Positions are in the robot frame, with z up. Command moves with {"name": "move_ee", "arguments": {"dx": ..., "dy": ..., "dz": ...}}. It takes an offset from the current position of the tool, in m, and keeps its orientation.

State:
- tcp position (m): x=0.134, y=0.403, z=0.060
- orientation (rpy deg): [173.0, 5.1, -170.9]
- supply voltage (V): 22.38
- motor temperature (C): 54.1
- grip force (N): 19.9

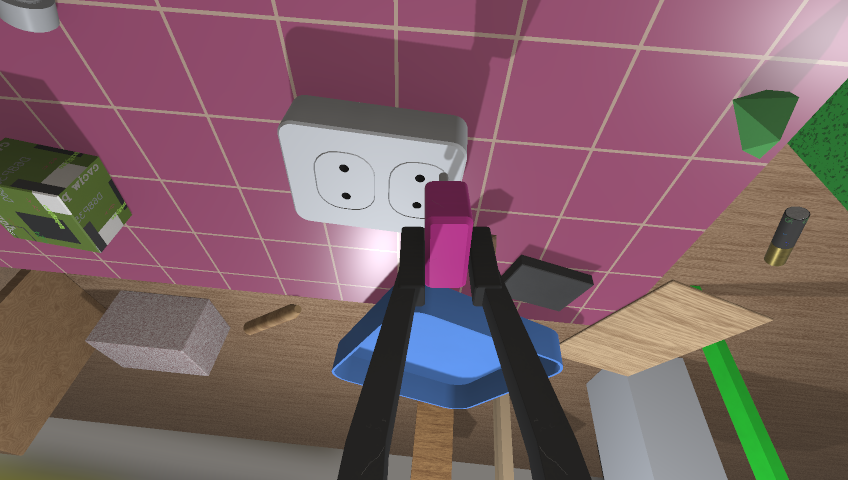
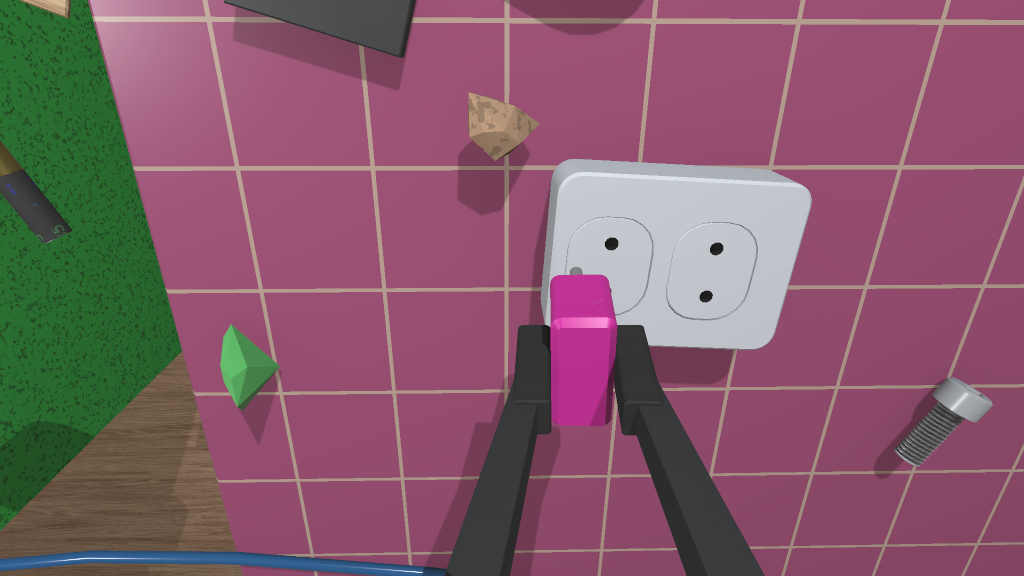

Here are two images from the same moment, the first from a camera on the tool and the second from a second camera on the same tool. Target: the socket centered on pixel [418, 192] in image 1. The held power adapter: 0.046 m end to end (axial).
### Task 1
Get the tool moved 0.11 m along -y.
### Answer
{"name": "move_ee", "arguments": {"dx": 0.000, "dy": -0.110, "dz": 0.000}}
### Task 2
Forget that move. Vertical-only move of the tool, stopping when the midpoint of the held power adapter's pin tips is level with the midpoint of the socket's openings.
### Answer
{"name": "move_ee", "arguments": {"dx": 0.000, "dy": 0.000, "dz": -0.006}}
